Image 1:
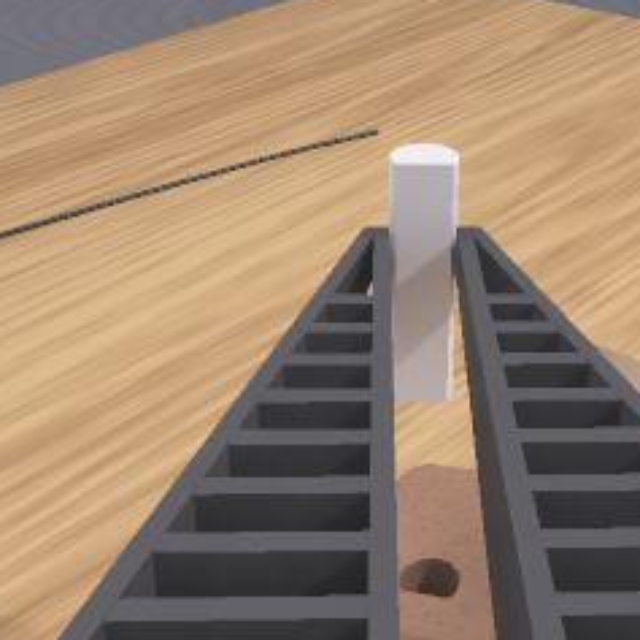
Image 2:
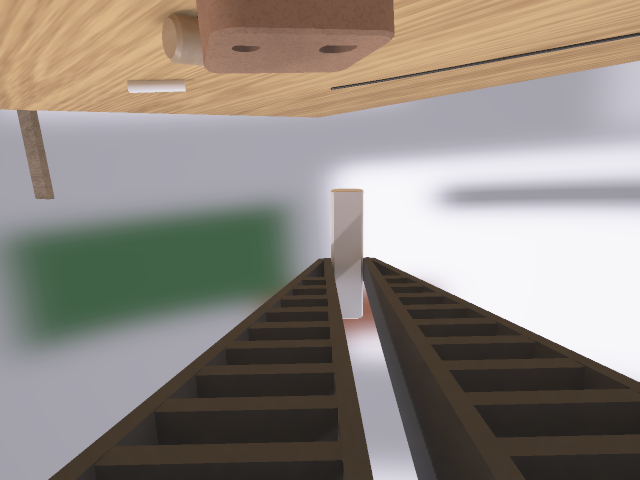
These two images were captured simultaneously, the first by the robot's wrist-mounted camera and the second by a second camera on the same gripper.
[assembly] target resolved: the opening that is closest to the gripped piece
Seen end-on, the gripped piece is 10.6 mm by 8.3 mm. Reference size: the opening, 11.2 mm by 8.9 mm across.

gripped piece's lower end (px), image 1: (420, 393)
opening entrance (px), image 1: (429, 580)
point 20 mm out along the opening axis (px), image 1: (424, 495)
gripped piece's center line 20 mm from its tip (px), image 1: (422, 287)
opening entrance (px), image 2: (338, 48)
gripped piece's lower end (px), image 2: (346, 190)
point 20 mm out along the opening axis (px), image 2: (342, 118)
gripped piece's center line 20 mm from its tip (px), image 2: (347, 251)
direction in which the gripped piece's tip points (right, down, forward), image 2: [-0.02, -0.97, -0.23]
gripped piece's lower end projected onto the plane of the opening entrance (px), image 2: (338, 48)
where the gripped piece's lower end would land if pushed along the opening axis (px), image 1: (429, 579)

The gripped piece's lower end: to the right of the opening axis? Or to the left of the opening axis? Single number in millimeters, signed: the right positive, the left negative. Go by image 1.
0.0

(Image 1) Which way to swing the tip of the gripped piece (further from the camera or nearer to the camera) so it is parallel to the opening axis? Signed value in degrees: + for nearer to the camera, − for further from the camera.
-2

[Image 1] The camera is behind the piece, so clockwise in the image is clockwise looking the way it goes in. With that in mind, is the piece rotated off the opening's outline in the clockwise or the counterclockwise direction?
It's rotated off in the counterclockwise direction.

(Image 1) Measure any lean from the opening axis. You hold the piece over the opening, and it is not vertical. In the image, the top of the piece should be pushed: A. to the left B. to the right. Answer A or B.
A

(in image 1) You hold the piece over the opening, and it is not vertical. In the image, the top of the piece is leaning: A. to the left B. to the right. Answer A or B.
B
